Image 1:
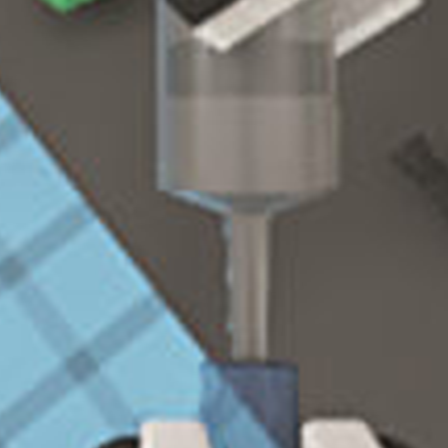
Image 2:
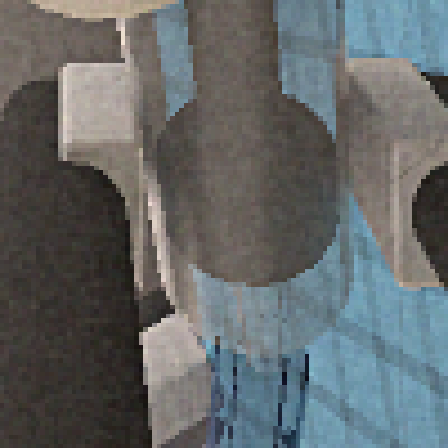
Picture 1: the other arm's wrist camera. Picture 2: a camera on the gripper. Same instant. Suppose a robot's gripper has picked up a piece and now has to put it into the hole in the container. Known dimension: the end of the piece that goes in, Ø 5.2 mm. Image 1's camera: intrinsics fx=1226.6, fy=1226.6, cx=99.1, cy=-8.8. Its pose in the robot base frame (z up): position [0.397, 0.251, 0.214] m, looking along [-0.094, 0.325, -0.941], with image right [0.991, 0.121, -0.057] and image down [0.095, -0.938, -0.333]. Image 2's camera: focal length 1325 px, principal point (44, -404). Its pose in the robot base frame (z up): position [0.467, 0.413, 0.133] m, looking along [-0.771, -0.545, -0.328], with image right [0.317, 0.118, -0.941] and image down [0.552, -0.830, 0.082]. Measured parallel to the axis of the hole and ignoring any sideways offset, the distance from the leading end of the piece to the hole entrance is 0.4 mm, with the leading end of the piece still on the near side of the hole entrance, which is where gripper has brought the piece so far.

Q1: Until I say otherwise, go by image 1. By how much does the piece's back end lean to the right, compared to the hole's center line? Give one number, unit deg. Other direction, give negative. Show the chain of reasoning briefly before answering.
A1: Tip at (250, 358)
30 mm back along its center line: (246, 96)
If it were straight, that would be at (243, 99)
The difference has a component of 3.2 px to the right
At about 8.46 px/mm, that's 3.2 / 8.46 = 0.4 mm
Its back end leans asin(0.4 / 30) = 1° that way, so its tip points to the left
So: 1

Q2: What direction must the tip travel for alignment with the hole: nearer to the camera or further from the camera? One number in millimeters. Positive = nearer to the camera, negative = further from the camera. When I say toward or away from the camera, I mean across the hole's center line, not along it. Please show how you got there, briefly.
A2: Image 1: tip at (250, 358), hole at (248, 362)
Image 2: tip at (265, 356), hole at (261, 357)
Let g be the gap along the axis, d the offset away from image 1's camera, and s the offset to the right in image 1
s ≈ 0.2 mm
In image 1 it looks 0.4 mm out along the axis: 1.0 g + 0.06 d = 0.4
In image 2 it looks 0.4 mm across the axis (right is positive): 0.87 d + 0.49 s = 0.4
Solving: g = 0.4 mm, d = 0.3 mm
So: 0.3

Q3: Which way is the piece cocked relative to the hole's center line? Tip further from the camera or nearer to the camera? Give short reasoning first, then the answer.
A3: If it were straight, the piece would be seen about 87° from end-on
It's seen about 79° from end-on
Its back end leans 87 - 79 = 8° nearer to the camera, so its tip points further from the camera
So: Further

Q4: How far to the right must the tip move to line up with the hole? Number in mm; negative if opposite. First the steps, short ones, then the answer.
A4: Tip at (250, 358), hole at (248, 362)
Gap along the axis ≈ 0.4 mm
Pushed straight in, it lands at (250, 362)
Its miss has a component of 2.0 px to the right
Scale that way ≈ 8.77 px/mm
Offset = 2.0 / 8.77 = 0.2 mm
So: -0.2
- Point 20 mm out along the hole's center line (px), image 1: (243, 186)
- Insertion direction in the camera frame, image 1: [0.00, 0.97, -0.23]
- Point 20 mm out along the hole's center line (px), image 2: (272, 247)
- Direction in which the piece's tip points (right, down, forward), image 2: [0.14, 0.84, 0.52]
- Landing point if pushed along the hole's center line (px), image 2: (264, 358)

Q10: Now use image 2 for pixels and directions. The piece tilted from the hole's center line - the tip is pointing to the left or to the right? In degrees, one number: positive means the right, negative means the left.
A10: 6

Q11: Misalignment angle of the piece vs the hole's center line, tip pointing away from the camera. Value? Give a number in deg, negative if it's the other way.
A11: 4

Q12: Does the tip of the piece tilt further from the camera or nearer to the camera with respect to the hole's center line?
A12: Further
